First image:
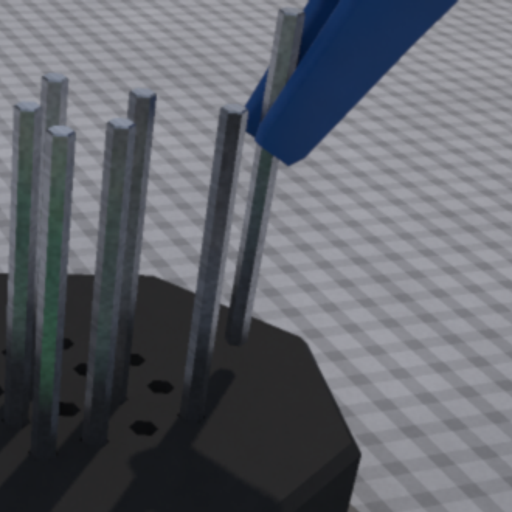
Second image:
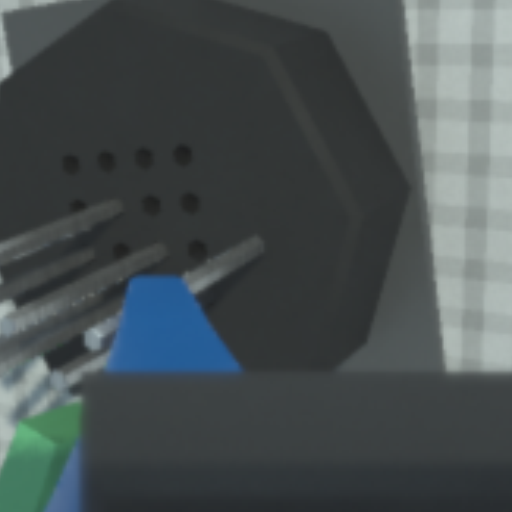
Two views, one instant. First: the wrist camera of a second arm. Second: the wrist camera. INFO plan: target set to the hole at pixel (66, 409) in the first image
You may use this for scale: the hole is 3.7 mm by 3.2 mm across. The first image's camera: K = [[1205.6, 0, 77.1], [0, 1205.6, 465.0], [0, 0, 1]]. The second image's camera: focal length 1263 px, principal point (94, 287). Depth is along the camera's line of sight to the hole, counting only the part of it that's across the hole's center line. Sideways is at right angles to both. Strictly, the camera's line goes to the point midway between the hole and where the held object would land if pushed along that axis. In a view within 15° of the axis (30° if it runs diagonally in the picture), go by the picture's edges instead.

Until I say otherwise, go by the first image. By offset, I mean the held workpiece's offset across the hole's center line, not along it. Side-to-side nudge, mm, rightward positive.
-20.5 mm
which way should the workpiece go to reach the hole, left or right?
left
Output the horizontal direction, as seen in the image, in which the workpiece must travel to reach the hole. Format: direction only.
left
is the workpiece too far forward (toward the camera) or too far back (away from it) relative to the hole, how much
too far back, 15.6 mm
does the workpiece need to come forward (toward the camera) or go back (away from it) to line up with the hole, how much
forward, 15.6 mm
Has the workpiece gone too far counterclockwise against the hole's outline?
No
